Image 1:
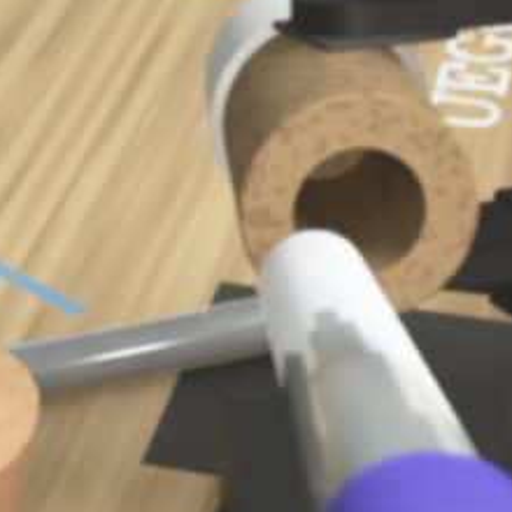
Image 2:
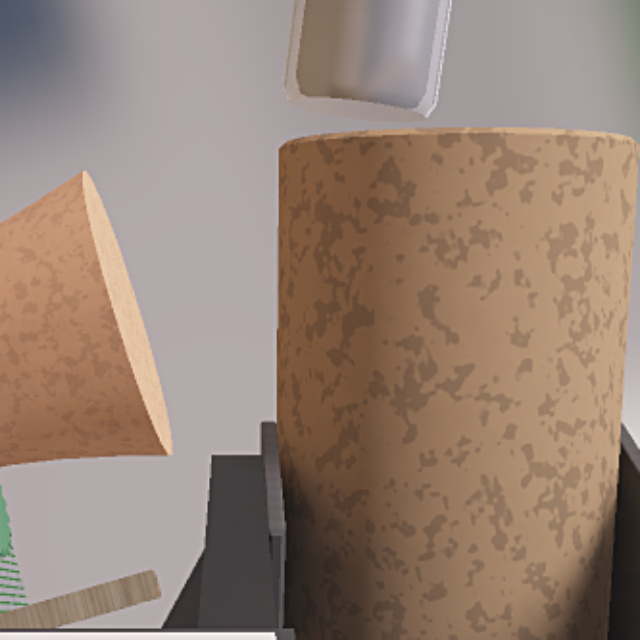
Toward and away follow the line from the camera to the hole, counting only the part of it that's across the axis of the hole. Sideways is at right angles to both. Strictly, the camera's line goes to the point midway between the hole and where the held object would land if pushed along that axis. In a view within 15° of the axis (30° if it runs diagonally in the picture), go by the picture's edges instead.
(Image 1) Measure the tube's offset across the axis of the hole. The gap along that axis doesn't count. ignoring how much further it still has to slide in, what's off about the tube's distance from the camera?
it's too far
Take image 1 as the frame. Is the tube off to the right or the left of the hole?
It's off to the left.
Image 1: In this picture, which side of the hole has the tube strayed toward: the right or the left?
It has strayed toward the left.
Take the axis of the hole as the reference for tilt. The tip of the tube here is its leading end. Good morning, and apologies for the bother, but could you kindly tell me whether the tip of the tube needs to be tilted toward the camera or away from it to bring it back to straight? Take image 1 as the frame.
Toward
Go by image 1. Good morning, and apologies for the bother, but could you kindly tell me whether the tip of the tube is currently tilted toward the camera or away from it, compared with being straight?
Away
